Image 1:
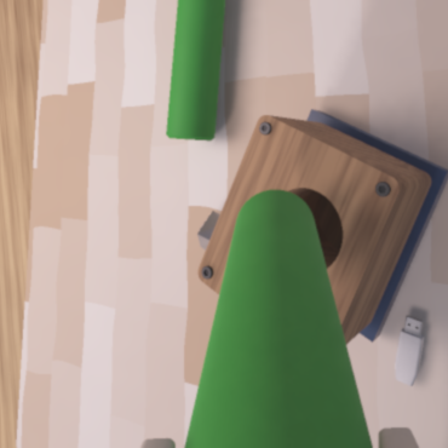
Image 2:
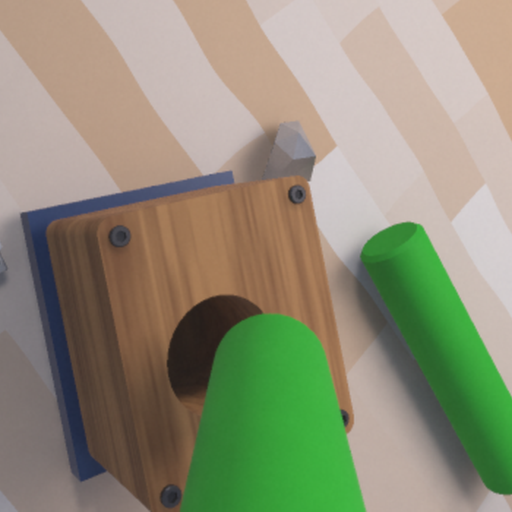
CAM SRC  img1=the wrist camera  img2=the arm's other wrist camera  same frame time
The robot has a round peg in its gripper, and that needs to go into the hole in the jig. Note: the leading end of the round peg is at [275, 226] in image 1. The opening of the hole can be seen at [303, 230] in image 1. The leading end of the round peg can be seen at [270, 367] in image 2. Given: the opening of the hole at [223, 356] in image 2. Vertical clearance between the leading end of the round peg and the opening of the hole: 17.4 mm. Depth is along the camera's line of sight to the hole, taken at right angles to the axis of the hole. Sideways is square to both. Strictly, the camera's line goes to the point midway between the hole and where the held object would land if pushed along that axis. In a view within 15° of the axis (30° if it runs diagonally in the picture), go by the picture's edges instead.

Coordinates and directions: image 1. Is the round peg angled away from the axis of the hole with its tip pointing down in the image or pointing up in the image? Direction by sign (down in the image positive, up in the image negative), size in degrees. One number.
-19
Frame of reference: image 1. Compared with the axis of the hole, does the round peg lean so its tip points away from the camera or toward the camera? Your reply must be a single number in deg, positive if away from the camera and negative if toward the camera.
25
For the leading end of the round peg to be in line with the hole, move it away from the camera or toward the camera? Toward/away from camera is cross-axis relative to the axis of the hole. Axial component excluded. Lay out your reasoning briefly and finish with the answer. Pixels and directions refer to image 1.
Image 1: tip at [275, 226], hole at [303, 230]
Image 2: tip at [270, 367], hole at [223, 356]
Let g be the gap along the axis, d the offset away from image 1's camera, and s the offset downward in image 1
s ≈ -4.3 mm
In image 1 it looks 9.7 mm out along the axis: 0.46 g + 0.89 d + 0.02 s = 9.7
In image 2 it looks -1.0 mm across the axis (down is positive): -0.97 d - 0.24 s = -1.0
Solving: g = 17.2 mm, d = 2.1 mm
So: toward
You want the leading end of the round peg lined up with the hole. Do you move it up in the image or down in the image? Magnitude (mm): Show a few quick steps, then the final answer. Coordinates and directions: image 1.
Tip at [275, 226], hole at [303, 230]
Gap along the axis ≈ 17.4 mm
Pushed straight in, it lands at [296, 221]
Its miss has a component of 11.1 px up in the image
Scale that way ≈ 2.6 px/mm
Offset = 11.1 / 2.6 = 4.3 mm
So: down, 4.3 mm
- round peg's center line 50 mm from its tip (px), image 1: [276, 289]
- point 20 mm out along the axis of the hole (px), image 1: [279, 238]
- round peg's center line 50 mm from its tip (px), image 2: [271, 458]
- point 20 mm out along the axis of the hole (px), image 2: [259, 368]
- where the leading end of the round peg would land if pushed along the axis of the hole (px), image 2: [238, 357]
